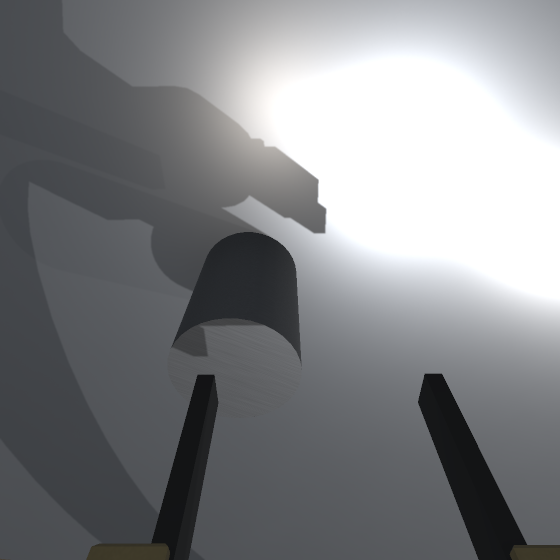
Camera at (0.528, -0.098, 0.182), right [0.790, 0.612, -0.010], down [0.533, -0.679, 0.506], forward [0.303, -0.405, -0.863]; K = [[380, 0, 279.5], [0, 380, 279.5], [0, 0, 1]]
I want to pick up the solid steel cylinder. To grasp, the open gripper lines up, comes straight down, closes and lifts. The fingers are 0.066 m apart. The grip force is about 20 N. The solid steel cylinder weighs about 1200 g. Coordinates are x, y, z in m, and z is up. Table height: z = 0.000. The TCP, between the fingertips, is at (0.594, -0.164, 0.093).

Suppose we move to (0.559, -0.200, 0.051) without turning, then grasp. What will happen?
A finger hits the solid steel cylinder on the way in.

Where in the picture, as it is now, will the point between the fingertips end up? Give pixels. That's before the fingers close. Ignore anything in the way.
(194, 323)

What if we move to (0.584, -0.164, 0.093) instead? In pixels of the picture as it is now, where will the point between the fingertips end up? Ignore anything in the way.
(295, 373)

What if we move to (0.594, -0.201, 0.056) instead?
(257, 371)

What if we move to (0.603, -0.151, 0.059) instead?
(349, 313)

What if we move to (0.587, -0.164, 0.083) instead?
(301, 356)
